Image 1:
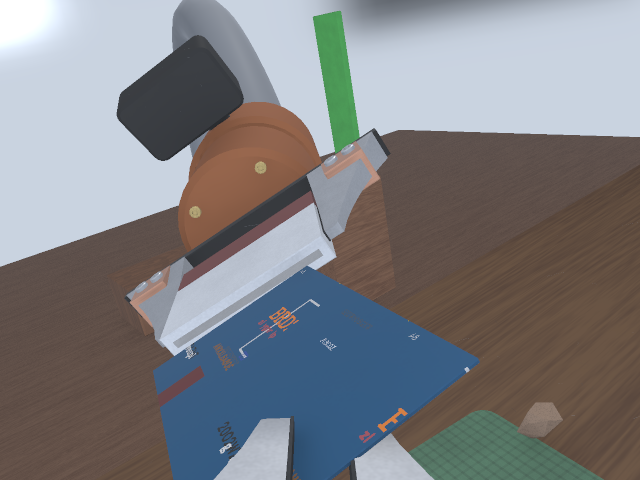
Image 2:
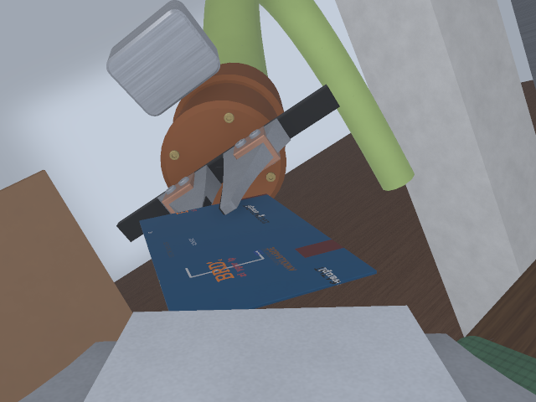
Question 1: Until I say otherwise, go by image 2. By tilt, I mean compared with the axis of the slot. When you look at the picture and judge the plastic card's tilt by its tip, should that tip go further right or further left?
The tip should go further left.

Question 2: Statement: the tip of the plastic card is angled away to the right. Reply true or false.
true

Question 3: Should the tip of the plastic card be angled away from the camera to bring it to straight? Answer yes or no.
no

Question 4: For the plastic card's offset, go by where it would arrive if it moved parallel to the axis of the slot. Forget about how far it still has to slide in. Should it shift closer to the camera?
No

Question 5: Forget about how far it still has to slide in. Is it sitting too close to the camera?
Yes

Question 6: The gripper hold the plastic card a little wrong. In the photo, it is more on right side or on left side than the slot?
Right side

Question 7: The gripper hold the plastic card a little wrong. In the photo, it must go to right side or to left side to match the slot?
Left side
